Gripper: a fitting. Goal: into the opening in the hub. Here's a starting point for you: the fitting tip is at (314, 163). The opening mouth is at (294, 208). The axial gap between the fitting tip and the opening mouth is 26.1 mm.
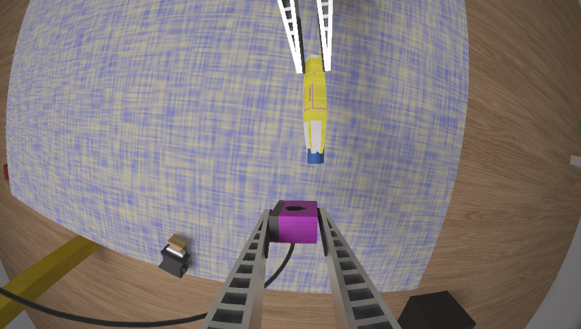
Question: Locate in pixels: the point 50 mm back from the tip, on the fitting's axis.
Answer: (314, 84)
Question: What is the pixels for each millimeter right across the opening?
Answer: 1.7
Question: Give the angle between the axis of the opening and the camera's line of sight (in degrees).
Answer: 74.3°
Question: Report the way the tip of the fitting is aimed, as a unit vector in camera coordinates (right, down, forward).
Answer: [0.00, 1.00, 0.07]
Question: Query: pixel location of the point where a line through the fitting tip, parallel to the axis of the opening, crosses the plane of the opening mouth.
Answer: (314, 203)
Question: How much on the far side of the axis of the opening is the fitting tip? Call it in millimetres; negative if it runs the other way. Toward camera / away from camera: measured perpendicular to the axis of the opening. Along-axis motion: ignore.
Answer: 10
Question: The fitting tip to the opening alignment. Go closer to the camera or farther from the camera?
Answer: Closer
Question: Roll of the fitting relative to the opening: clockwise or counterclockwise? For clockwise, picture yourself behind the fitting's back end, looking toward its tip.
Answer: Counterclockwise
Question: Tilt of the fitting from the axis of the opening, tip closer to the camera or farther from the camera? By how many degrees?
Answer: Closer, 0.2°
